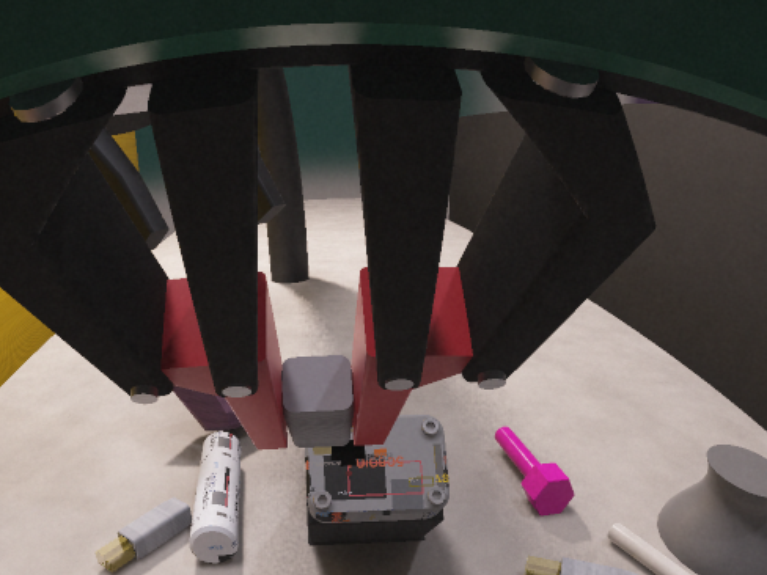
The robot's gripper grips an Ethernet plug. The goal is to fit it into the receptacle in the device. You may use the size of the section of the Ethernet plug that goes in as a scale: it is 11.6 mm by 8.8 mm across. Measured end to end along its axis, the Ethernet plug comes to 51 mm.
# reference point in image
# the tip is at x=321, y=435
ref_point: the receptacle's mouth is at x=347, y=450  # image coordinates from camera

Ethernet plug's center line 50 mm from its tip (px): x=317, y=384
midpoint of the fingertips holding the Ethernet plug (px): x=319, y=412
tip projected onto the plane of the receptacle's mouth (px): x=322, y=469
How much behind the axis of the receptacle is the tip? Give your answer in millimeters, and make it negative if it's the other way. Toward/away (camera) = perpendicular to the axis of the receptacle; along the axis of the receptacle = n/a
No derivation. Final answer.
-7.6
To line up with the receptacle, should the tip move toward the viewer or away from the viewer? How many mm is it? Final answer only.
away, 7.6 mm
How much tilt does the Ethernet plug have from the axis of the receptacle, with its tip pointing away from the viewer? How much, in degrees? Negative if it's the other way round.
+6
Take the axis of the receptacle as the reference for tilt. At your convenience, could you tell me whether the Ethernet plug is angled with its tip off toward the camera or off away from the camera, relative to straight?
Away
